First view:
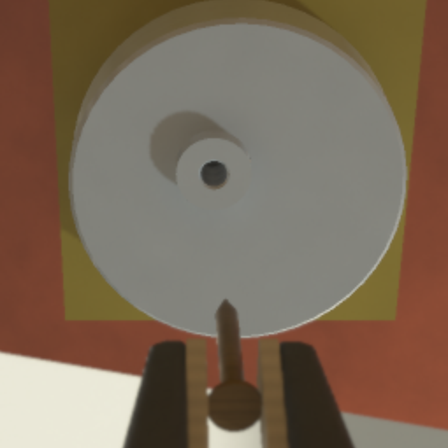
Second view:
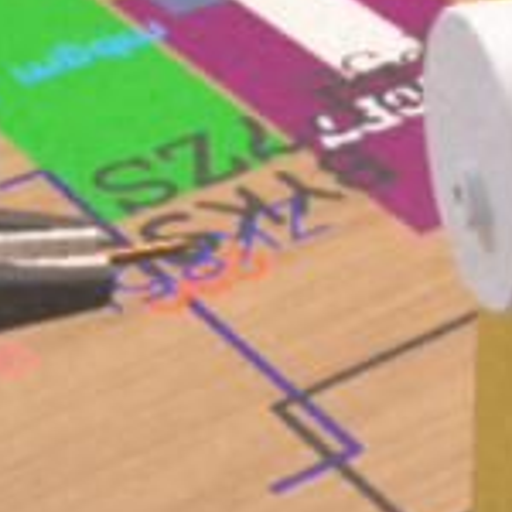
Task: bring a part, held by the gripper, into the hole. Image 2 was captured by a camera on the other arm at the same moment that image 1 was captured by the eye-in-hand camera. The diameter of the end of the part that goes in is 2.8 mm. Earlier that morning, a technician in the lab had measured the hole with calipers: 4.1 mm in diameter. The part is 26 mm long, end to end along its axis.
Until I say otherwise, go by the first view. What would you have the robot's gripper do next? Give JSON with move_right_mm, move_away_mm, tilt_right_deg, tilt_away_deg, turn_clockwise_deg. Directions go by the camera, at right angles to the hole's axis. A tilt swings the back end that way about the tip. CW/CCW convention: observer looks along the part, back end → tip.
{"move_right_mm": -0.1, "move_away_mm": 0.4, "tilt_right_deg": 0, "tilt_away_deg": 0, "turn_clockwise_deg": 0}
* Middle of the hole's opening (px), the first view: (213, 174)
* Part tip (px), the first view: (225, 300)
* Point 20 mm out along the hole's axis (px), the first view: (218, 226)
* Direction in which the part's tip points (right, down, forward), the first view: [-0.05, -0.53, 0.85]
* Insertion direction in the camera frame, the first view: [-0.05, -0.53, 0.85]
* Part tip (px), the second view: (201, 243)
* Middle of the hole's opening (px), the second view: (457, 197)
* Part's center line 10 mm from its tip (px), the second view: (140, 253)
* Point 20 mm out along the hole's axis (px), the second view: (344, 216)
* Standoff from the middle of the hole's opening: 44.3 mm
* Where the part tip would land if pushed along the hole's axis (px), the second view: (457, 199)
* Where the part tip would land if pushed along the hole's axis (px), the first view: (214, 171)

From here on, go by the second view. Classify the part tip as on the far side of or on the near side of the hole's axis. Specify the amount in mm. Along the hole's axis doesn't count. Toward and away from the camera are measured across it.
0.3 mm to the far side

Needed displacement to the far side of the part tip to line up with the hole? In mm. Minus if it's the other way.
-0.3
